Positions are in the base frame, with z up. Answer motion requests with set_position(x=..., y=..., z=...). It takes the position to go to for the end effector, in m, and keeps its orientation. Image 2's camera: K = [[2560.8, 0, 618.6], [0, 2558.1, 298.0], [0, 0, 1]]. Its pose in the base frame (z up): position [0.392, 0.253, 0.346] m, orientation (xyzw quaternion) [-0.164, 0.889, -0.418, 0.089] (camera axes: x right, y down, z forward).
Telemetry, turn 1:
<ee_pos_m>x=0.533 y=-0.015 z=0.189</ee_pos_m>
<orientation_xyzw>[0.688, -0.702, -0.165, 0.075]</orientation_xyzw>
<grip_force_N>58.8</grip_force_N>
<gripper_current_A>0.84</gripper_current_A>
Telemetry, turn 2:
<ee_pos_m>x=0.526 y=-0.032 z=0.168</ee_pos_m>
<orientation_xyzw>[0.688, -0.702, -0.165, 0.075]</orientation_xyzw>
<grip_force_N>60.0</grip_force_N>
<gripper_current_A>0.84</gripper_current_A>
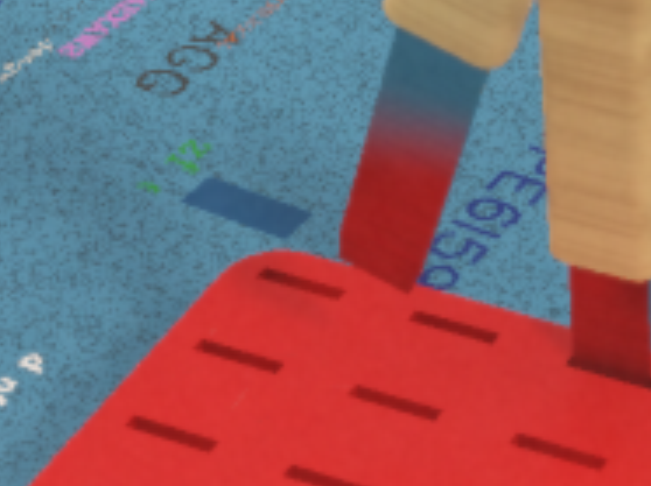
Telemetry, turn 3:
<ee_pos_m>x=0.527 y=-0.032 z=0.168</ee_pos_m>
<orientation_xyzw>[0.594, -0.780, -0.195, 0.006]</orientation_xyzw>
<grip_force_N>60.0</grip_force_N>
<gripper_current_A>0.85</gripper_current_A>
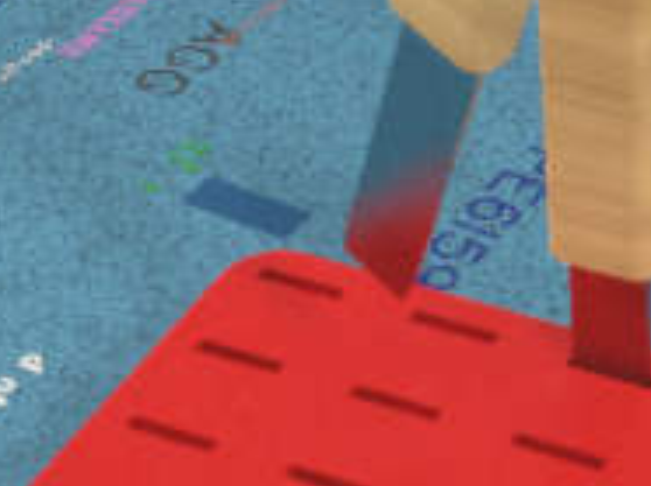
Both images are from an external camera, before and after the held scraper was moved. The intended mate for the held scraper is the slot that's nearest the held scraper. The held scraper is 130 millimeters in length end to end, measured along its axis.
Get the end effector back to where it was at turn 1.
set_position(x=0.533, y=-0.015, z=0.189)
